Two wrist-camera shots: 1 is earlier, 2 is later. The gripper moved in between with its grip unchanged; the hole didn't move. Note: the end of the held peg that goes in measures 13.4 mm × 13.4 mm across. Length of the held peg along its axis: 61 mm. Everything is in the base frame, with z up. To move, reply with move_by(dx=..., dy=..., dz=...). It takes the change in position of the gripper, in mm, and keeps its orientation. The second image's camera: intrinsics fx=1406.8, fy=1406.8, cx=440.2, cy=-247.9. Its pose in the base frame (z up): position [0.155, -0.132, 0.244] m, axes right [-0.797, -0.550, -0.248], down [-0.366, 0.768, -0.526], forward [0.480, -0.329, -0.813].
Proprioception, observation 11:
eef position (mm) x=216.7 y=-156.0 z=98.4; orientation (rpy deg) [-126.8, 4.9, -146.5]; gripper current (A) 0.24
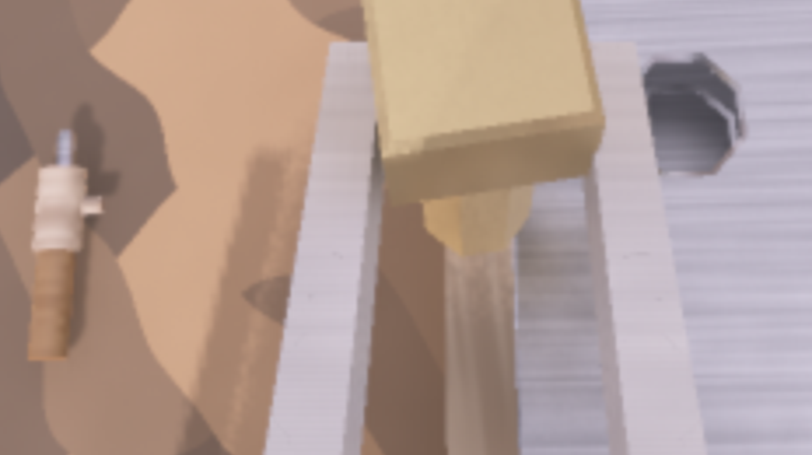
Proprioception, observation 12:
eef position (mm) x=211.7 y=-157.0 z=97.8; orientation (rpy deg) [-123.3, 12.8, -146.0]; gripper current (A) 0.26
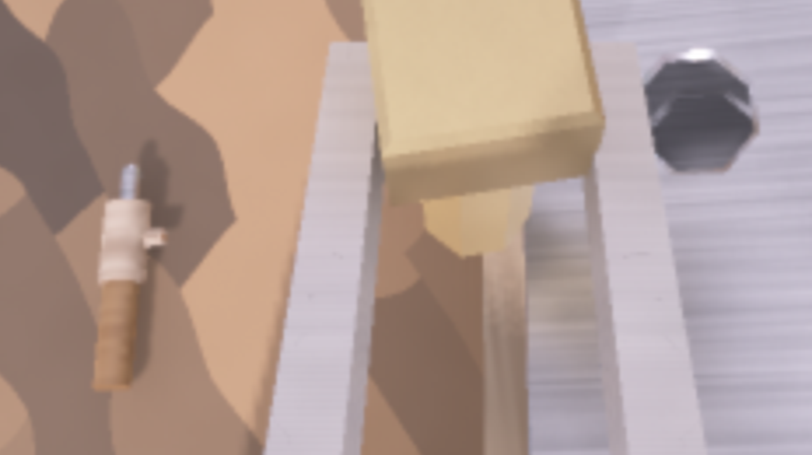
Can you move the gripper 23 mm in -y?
move_by(dx=0.0, dy=-23.0, dz=0.0)
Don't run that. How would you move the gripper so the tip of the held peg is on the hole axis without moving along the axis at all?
move_by(dx=-15.8, dy=-26.8, dz=0.0)
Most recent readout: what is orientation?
[-123.3, 12.8, -146.0]
